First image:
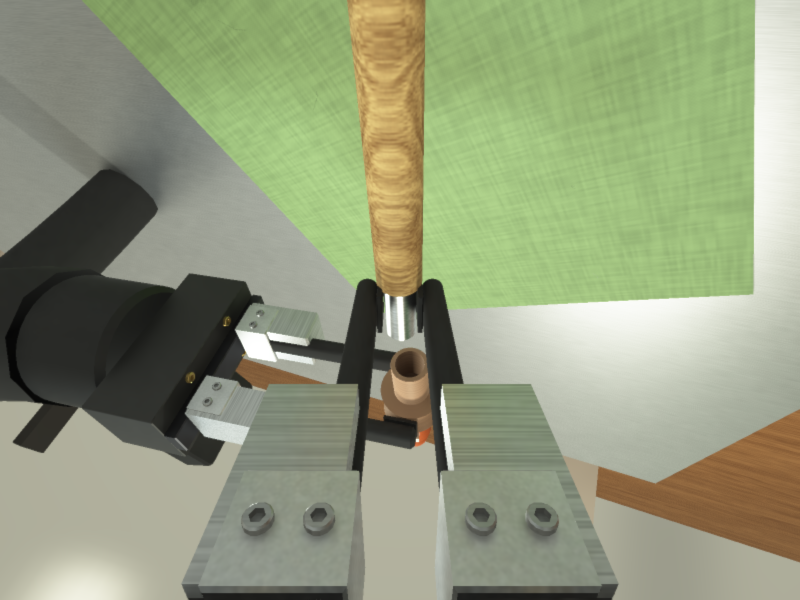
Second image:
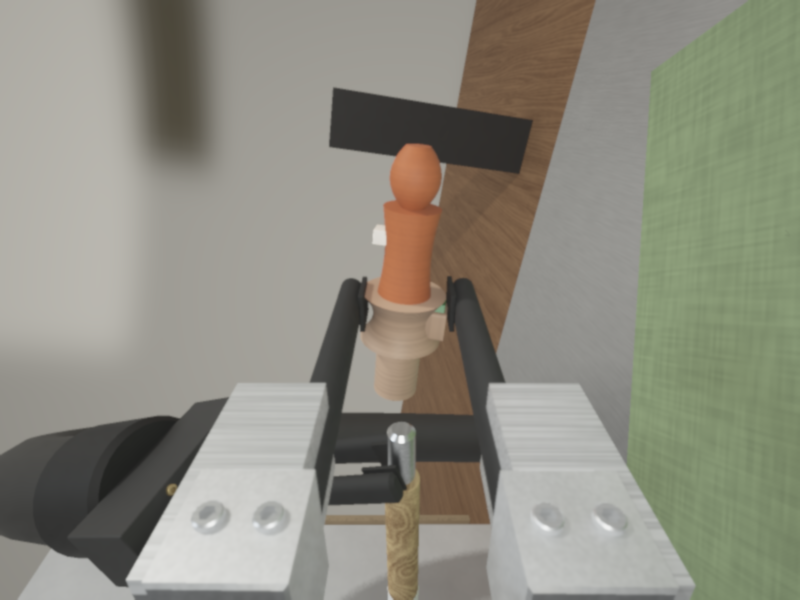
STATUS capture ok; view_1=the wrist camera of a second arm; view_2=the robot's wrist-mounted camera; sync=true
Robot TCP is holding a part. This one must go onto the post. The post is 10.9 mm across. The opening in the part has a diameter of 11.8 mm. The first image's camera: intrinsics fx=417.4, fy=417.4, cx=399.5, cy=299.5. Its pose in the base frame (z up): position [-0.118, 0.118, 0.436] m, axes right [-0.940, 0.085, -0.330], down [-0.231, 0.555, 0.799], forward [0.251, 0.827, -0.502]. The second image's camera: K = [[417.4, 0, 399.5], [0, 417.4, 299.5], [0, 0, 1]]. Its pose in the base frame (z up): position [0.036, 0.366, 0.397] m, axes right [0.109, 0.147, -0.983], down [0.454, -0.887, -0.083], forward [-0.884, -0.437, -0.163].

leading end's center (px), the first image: (409, 364)
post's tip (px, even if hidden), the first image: (401, 331)
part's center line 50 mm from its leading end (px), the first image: (413, 413)
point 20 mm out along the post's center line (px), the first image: (403, 361)
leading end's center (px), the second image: (394, 387)
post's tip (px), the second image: (401, 428)
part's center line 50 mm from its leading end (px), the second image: (407, 261)
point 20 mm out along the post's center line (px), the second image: (400, 387)
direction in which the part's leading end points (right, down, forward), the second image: [-0.08, 0.89, 0.45]
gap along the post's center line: 17.1 mm
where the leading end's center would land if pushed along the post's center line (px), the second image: (395, 422)
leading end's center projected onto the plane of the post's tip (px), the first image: (409, 337)

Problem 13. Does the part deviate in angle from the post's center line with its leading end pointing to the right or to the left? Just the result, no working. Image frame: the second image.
left

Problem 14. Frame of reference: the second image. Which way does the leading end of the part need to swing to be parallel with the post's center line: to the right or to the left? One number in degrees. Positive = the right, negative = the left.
5

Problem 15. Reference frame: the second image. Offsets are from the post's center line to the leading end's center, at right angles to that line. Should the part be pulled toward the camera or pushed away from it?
pulled

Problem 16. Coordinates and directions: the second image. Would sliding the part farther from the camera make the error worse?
Yes

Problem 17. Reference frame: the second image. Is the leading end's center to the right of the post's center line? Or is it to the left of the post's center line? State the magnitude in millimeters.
left, 2.2 mm

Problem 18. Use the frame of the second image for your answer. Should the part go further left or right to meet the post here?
right

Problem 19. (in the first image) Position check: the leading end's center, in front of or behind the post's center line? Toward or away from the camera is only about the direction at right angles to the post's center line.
in front
